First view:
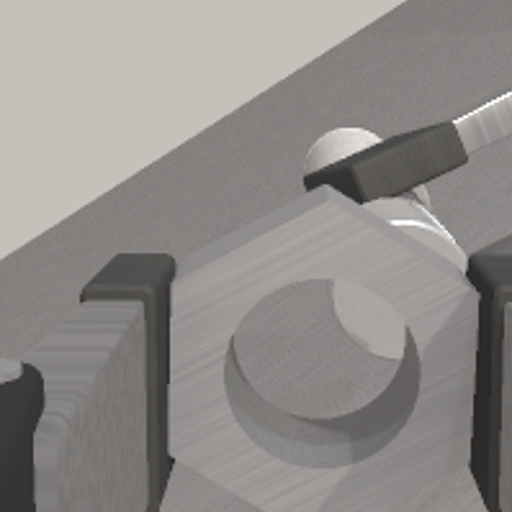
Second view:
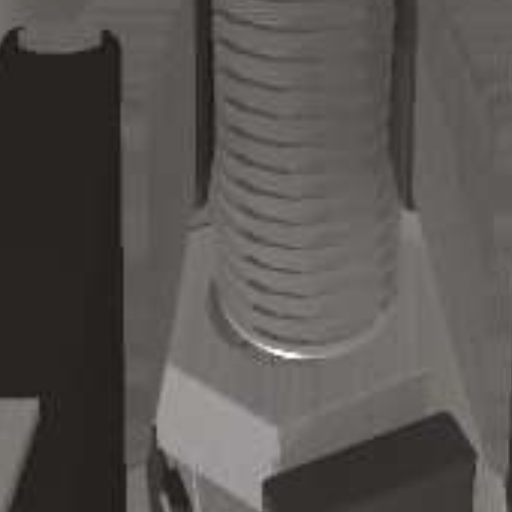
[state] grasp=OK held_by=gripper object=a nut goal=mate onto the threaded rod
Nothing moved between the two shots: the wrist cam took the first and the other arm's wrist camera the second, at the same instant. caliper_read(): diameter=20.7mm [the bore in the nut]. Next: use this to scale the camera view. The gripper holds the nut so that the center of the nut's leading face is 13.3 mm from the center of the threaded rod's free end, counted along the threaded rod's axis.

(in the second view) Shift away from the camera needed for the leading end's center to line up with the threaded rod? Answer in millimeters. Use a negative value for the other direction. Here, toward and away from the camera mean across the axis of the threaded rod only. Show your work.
The second view: leading end at (292, 297), threaded rod at (308, 290)
The first view: leading end at (319, 335), threaded rod at (402, 292)
Let g be the gap along the axis, d the offset away from the second view's camera, and s the offset to the right in the second view
s ≈ -1.8 mm
In the second view it looks 0.9 mm out along the axis: 0.68 g - 0.73 d - 0.01 s = 0.9
In the first view it looks -11.2 mm across the axis (right is positive): -1.0 d - 0.03 s = -11.2
Solving: g = 13.4 mm, d = 11.3 mm
Answer: -11.3
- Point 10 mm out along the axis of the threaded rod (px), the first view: (409, 308)
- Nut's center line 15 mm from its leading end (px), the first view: (321, 369)
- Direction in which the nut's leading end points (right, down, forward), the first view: [0.00, -0.14, 0.99]
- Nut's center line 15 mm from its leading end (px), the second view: (295, 381)
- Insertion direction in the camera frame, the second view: [-0.04, -0.86, -0.51]
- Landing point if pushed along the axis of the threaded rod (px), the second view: (290, 215)
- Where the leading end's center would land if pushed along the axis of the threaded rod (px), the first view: (317, 311)
